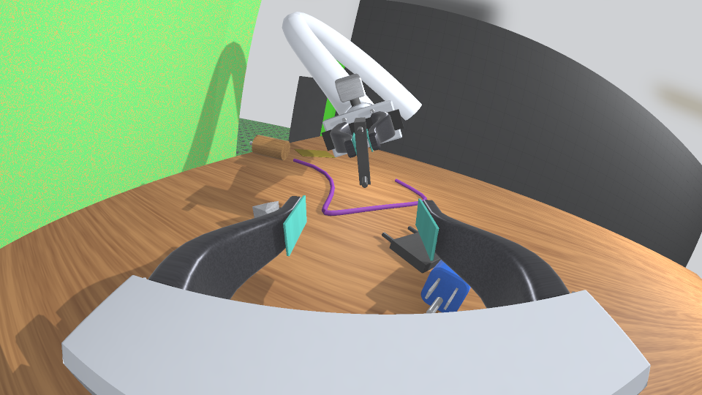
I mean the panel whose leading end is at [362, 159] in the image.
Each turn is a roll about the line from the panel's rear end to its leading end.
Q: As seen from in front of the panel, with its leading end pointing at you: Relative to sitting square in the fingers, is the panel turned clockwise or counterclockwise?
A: clockwise
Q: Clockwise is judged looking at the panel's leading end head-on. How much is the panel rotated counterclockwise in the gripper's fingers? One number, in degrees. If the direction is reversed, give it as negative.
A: -13
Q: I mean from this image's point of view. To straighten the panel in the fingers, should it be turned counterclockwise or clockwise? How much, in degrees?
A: 13° counterclockwise
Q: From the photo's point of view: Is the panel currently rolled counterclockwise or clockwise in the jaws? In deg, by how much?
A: 13° clockwise
